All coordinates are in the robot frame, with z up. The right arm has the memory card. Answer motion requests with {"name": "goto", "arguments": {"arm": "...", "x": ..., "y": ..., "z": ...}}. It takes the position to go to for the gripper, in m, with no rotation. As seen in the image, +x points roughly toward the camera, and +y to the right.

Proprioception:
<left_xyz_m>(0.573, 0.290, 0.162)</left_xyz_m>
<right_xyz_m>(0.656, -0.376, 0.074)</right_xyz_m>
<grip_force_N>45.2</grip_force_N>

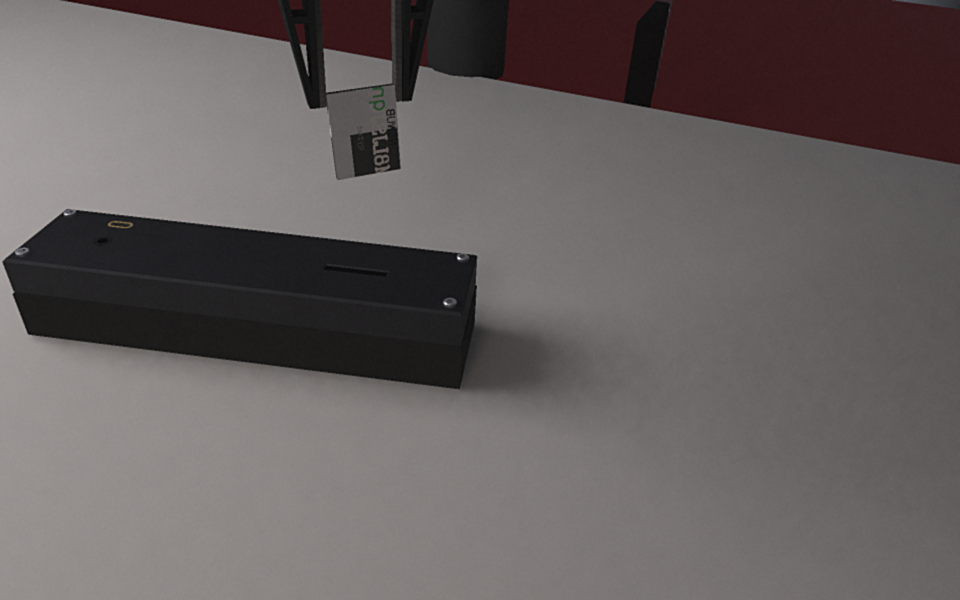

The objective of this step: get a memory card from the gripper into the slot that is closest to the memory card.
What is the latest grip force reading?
45.2 N

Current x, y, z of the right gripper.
(0.656, -0.376, 0.074)
